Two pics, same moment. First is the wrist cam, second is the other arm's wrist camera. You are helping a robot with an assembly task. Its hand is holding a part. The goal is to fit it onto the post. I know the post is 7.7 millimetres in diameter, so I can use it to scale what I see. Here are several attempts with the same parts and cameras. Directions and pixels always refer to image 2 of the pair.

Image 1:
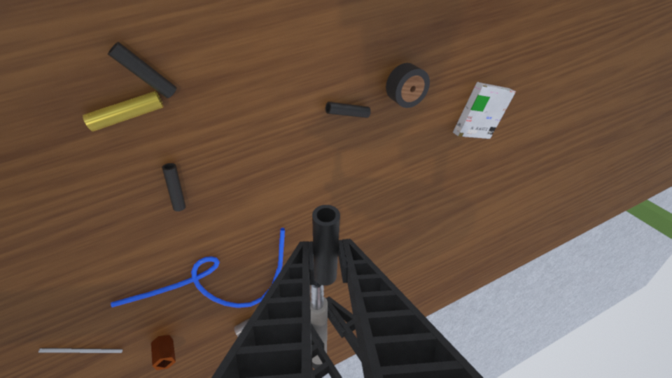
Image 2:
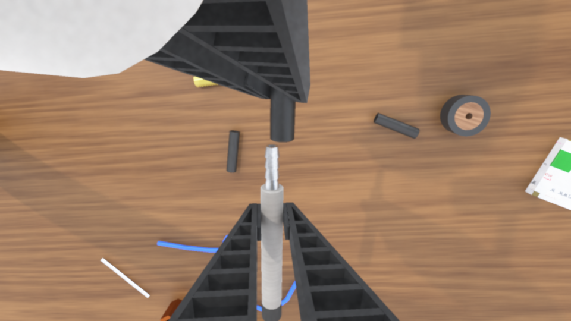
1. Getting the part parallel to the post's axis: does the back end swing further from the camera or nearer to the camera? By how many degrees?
0°
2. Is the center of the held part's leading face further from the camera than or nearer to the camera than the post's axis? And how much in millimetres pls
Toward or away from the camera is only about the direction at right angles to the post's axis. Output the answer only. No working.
0.6 mm nearer
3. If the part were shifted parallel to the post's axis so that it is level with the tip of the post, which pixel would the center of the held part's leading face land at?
(282, 146)
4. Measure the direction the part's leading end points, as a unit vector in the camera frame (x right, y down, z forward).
[-0.02, 0.93, 0.37]
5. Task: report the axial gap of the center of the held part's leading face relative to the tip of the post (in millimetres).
3.9

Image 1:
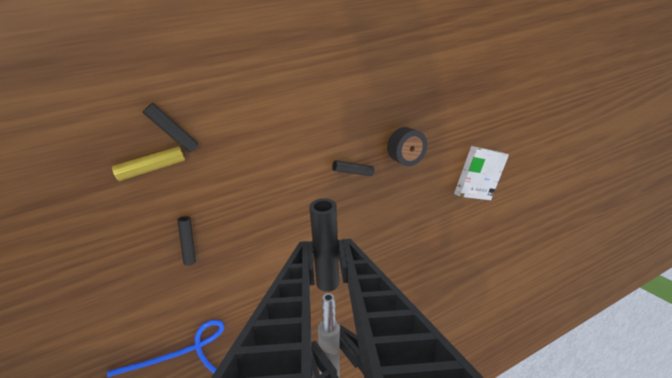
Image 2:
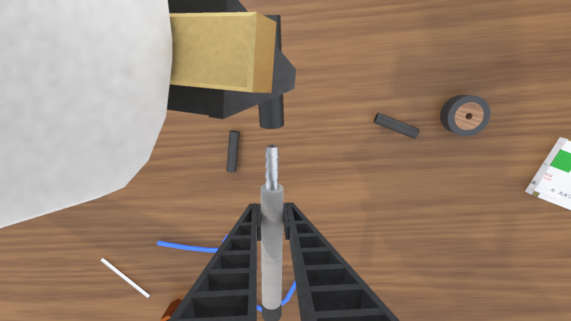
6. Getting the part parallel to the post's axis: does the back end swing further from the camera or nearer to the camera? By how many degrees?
1° further
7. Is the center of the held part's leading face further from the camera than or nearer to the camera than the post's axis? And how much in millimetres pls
0.1 mm further
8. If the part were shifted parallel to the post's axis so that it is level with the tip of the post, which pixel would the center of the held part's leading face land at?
(271, 145)
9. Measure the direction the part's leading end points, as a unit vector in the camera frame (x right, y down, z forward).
[0.03, 0.92, 0.40]
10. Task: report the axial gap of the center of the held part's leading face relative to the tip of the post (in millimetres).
10.3
